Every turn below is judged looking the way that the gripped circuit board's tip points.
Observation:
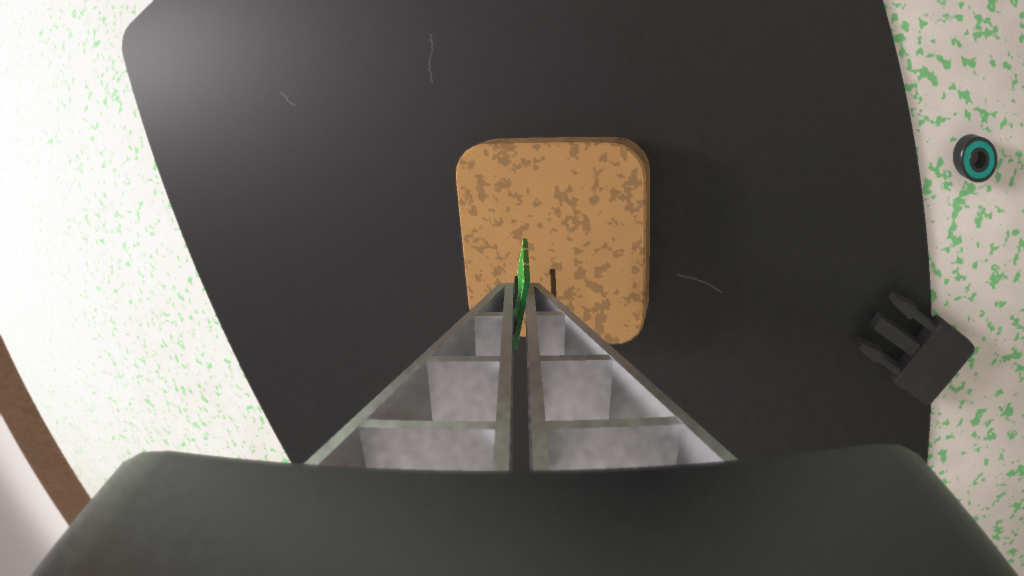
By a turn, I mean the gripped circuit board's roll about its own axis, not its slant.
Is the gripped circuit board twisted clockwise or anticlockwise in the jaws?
Clockwise
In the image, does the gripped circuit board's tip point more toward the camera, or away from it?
Away
